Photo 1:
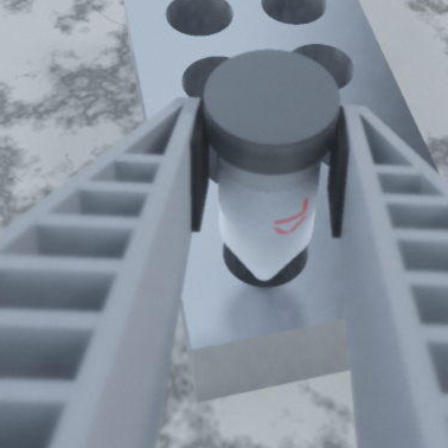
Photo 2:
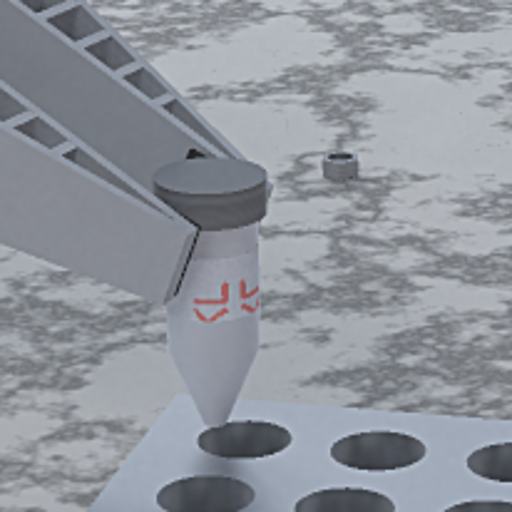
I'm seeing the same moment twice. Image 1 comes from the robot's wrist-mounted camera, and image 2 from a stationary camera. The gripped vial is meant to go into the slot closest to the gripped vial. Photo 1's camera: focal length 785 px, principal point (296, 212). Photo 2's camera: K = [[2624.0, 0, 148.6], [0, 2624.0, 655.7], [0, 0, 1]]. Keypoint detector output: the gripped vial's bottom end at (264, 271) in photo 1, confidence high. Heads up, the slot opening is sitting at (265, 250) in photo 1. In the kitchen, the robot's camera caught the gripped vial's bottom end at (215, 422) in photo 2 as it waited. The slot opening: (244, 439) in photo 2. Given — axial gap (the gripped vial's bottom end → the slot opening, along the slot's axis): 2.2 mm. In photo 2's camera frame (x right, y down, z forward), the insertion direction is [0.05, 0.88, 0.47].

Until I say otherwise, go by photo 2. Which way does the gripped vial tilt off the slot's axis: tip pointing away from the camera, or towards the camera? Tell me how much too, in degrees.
away, 0.2°
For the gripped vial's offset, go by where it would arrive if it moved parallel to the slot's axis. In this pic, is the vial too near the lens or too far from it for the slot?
Too far
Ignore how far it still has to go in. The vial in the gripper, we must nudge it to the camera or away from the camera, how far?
To the camera, 4 mm.
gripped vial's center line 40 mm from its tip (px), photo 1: (270, 137)
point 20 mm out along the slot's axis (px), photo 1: (268, 192)
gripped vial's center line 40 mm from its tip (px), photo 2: (211, 225)
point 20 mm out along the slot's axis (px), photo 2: (241, 342)
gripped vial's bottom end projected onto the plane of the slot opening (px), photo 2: (215, 433)
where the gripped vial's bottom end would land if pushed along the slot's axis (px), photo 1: (263, 277)
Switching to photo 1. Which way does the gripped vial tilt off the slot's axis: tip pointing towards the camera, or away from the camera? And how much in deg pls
towards, 0.9°
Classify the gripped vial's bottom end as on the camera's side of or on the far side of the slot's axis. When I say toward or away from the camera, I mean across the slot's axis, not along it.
camera's side
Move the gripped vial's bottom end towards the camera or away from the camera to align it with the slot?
away
